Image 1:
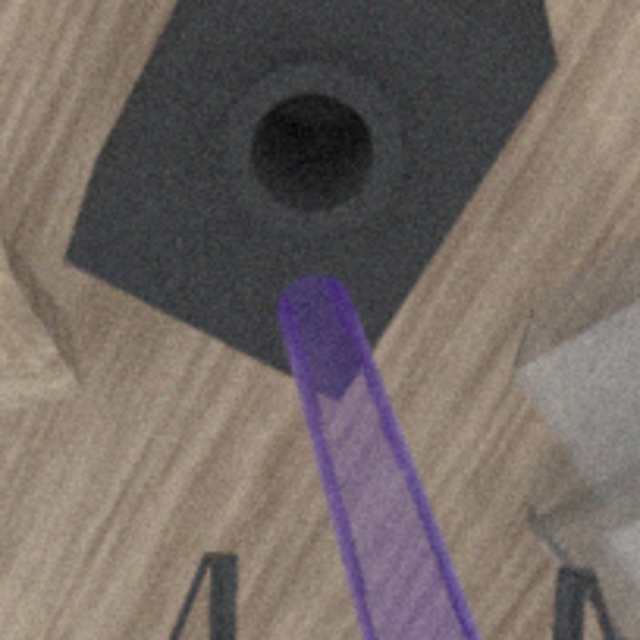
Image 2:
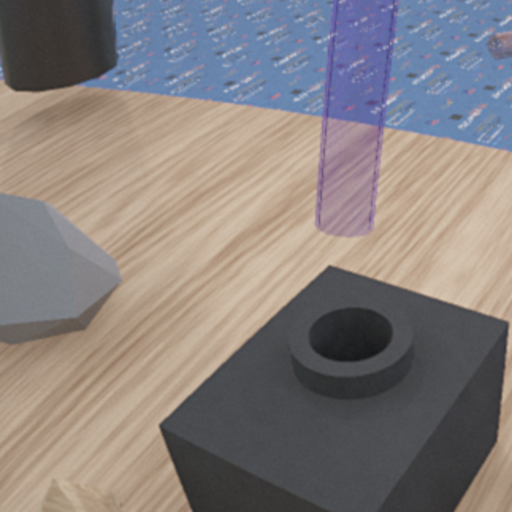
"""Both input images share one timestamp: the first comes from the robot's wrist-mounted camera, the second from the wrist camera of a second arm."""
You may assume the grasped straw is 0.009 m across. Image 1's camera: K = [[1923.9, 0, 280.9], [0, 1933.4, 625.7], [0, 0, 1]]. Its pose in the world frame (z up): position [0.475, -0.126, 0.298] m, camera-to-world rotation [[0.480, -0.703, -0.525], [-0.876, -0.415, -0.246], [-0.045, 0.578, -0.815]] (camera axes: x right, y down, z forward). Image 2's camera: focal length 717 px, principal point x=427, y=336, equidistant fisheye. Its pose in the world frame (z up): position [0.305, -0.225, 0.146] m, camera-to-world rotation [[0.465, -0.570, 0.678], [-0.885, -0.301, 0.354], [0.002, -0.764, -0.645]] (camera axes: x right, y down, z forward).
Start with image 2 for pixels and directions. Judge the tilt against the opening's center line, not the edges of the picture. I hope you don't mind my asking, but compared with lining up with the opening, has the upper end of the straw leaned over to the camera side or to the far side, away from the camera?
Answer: Far side
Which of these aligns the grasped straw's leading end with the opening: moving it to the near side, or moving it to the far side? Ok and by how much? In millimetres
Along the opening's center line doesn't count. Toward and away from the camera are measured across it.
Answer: Far side, 8 mm
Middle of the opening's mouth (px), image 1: x=312, y=153
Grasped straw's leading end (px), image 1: x=315, y=311
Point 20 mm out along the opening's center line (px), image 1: x=306, y=216
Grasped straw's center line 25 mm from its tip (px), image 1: x=338, y=381
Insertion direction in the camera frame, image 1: [0.05, -0.58, 0.81]
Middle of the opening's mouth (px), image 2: x=350, y=333
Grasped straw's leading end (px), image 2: x=344, y=225
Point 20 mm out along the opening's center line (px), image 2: x=343, y=243
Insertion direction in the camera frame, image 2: [0.00, 0.76, 0.64]
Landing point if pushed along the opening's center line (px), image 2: x=355, y=363
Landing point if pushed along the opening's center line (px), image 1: x=322, y=214
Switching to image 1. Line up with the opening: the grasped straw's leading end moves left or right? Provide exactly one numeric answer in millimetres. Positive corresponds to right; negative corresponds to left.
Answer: -2
